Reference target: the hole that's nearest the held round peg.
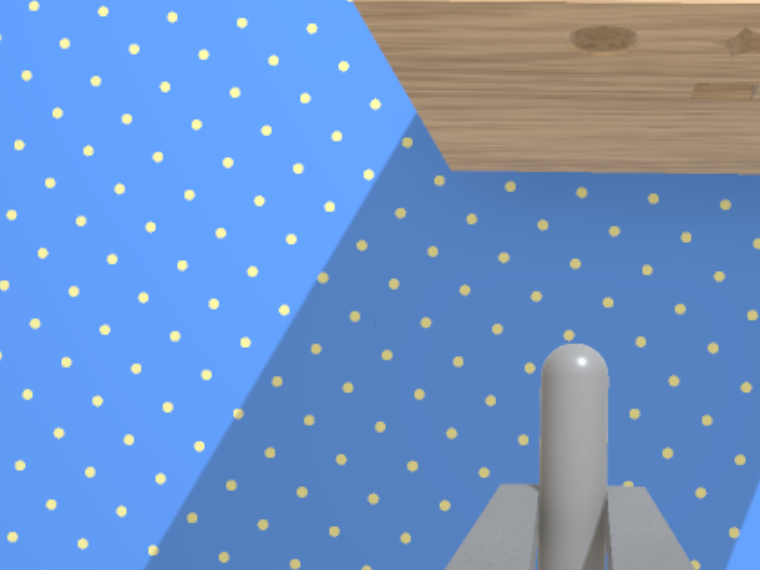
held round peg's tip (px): x=575, y=343
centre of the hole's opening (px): x=603, y=41
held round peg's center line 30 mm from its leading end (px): x=571, y=559
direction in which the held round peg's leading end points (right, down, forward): [0.02, -1.00, 0.03]
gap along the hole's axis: 42.2 mm
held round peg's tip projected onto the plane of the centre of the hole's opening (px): x=580, y=45
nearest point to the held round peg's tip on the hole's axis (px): x=598, y=343
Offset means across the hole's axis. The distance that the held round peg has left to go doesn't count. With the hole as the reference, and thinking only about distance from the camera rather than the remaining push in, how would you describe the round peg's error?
Further from the camera than the target
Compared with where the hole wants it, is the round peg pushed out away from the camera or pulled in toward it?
Pushed out
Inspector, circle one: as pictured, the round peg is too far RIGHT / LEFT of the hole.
Left
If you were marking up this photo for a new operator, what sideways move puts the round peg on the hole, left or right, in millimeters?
Right, 3.2 mm
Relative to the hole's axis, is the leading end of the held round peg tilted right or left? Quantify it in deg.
0°
